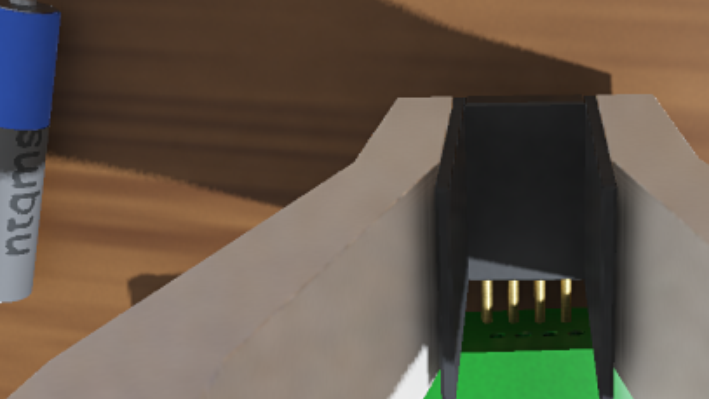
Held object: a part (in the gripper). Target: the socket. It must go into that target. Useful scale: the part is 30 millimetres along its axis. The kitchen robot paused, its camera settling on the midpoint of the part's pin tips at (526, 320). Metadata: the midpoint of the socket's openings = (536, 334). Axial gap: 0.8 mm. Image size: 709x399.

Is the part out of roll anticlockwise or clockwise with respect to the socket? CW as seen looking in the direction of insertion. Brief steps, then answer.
Across its tip, its midline runs from (482, 321) to (570, 320)
Matched to the socket, that would run from (483, 317) to (570, 324)
So it's rolled about 11° anticlockwise
Answer: Anticlockwise

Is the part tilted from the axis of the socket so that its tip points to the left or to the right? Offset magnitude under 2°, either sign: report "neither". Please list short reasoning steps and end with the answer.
Tip at (526, 320)
30 mm back along its center line: (524, 101)
If it were straight, that would be at (502, 97)
The difference has a component of 21.6 px to the right
At about 7.87 px/mm, that's 21.6 / 7.87 = 2.7 mm
Its tail end leans asin(2.7 / 30) = 5° that way, so its tip points to the left
Answer: Left

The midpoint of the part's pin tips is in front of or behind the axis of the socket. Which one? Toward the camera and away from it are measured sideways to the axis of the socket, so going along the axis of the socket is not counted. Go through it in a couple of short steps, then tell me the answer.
Tip at (526, 320), socket at (536, 334)
Gap along the axis ≈ 0.8 mm
Pushed straight in, it lands at (527, 326)
Its miss has a component of 8.8 px away from the viewer
Scale that way ≈ 2.21 px/mm
Offset = 8.8 / 2.21 = 4.0 mm
Answer: Behind

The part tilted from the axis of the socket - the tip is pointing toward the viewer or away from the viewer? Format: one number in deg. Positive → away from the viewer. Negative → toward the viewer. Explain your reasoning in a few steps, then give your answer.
If it were straight, the part would be seen about 74° from end-on
It's seen about 67° from end-on
Its tail end leans 74 - 67 = 7° toward the viewer, so its tip points away from the viewer
Answer: 7

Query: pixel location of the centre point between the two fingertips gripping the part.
(525, 183)

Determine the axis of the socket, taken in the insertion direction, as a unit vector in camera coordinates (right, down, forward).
[0.11, 0.97, 0.21]
